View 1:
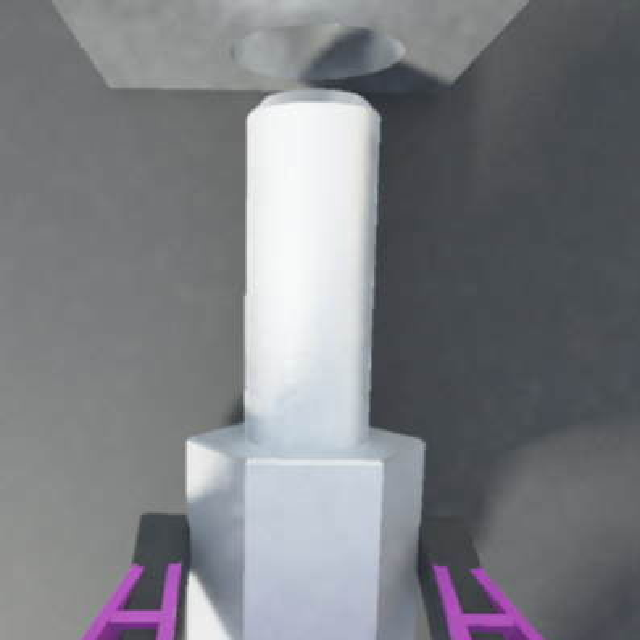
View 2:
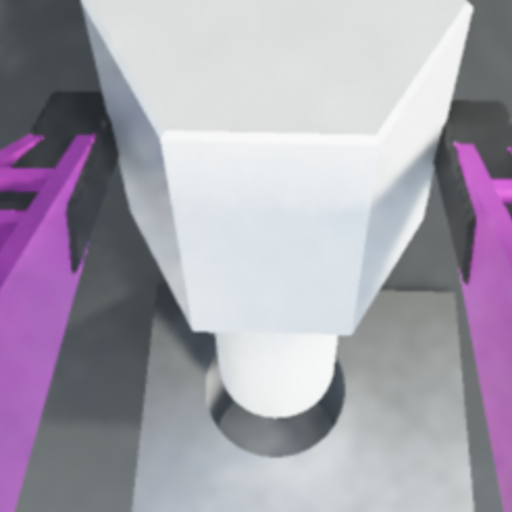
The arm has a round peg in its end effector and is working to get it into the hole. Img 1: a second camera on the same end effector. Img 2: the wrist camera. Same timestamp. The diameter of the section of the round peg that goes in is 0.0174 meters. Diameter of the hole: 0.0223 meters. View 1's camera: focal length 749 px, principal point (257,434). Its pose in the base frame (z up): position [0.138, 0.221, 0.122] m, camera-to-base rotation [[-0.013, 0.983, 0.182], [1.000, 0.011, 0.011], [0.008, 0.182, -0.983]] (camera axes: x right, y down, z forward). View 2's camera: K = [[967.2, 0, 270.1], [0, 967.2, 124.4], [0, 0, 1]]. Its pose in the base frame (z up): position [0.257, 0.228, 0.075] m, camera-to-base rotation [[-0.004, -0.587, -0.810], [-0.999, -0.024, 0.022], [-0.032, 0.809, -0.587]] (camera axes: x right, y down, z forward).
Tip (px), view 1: (313,103)
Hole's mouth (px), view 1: (316,54)
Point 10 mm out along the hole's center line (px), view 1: (314,136)
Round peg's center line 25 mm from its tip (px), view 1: (309,295)
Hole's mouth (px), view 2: (275,387)
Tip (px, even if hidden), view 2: (276,365)
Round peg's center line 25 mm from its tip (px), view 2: (276,294)
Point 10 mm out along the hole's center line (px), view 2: (275,362)
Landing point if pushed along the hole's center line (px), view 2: (276,379)
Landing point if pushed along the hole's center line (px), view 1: (315,57)

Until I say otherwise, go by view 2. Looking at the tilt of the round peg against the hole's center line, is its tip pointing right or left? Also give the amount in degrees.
0°

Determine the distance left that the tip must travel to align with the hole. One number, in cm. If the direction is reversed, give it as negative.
0.0

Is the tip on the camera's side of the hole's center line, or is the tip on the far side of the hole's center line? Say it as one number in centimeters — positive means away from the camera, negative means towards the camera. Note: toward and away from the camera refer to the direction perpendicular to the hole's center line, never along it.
0.1

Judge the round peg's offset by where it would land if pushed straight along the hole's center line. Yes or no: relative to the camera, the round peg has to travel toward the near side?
Yes

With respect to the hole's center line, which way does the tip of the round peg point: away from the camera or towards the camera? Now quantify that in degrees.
0°
